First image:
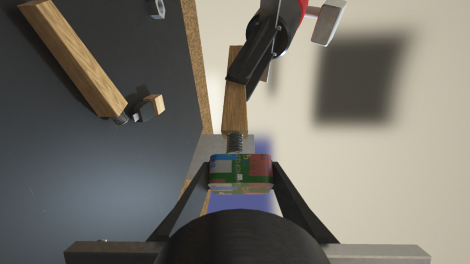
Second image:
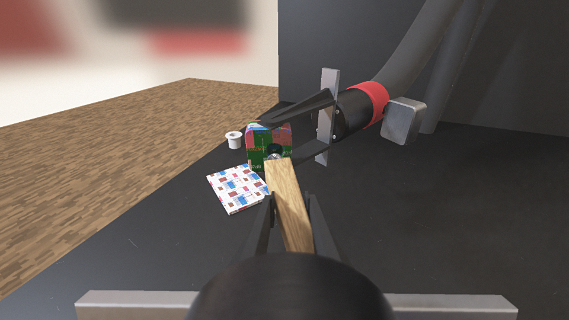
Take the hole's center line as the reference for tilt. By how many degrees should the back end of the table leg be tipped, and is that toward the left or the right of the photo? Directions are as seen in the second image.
9°, toward the left.

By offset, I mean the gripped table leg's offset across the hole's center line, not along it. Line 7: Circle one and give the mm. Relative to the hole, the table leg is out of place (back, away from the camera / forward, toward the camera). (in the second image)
Back, away from the camera, 5.4 mm
